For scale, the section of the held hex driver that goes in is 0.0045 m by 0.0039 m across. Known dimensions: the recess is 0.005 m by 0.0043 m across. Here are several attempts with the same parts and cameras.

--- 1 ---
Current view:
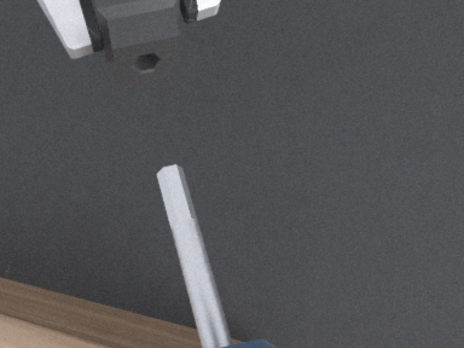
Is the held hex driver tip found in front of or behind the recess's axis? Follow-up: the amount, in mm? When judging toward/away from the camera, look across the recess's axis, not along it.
in front, 1.3 mm
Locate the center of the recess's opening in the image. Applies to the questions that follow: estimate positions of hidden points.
(147, 63)
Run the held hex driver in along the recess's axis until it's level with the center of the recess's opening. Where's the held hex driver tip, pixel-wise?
(145, 59)

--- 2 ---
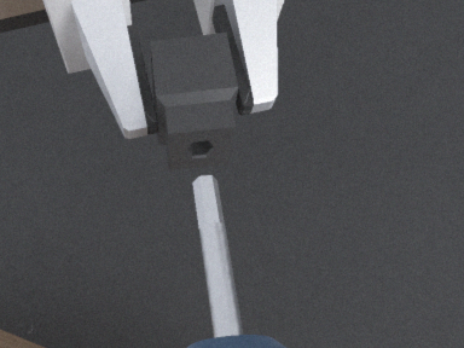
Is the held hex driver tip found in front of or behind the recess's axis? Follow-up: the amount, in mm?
0.0 mm
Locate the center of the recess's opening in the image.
(199, 149)
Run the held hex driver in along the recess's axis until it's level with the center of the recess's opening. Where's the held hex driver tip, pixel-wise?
(199, 149)

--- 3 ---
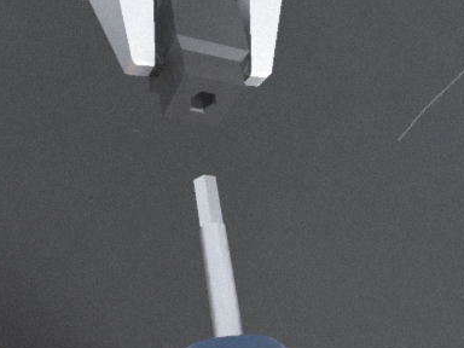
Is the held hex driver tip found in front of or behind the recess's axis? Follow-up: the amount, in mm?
behind, 3.5 mm
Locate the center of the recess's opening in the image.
(202, 102)
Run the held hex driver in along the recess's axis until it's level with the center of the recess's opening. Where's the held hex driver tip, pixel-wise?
(194, 116)

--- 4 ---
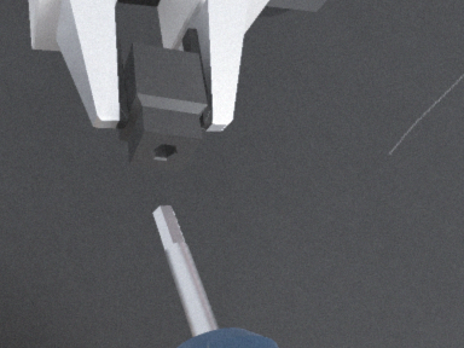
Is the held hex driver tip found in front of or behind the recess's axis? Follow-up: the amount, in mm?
behind, 3.6 mm
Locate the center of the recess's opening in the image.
(164, 152)
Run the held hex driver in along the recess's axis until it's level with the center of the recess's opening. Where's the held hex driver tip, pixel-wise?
(158, 163)

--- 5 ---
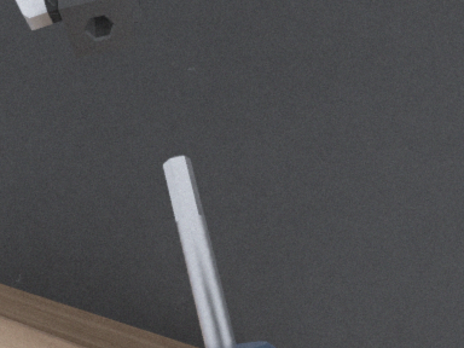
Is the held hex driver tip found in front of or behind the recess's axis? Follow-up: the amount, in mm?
behind, 2.5 mm
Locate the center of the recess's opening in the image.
(99, 28)
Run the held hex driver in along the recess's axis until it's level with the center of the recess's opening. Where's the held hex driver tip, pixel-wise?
(156, 31)

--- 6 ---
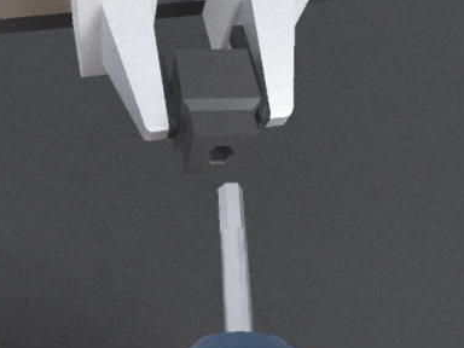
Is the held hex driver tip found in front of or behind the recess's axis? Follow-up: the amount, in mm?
behind, 1.5 mm
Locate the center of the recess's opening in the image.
(220, 155)
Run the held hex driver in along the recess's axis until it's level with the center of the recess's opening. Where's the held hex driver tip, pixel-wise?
(224, 159)

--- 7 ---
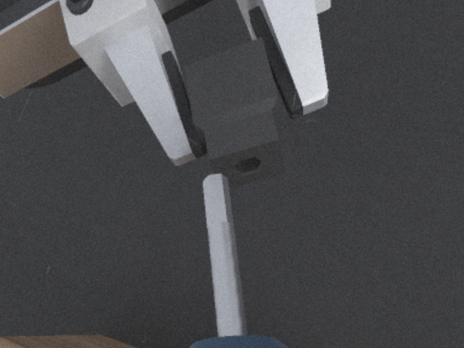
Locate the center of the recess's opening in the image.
(248, 166)
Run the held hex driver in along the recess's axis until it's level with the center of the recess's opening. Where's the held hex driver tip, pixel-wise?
(213, 170)

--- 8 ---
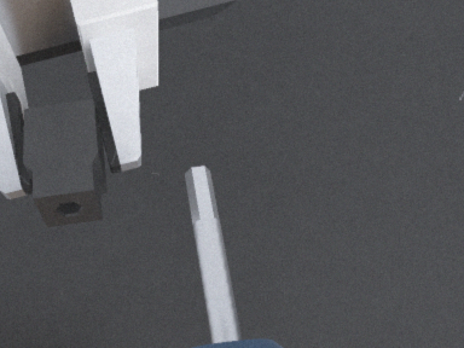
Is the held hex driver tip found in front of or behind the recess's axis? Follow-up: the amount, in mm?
in front, 11.7 mm
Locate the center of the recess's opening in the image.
(69, 209)
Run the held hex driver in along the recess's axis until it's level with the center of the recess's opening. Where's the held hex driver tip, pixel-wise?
(194, 157)
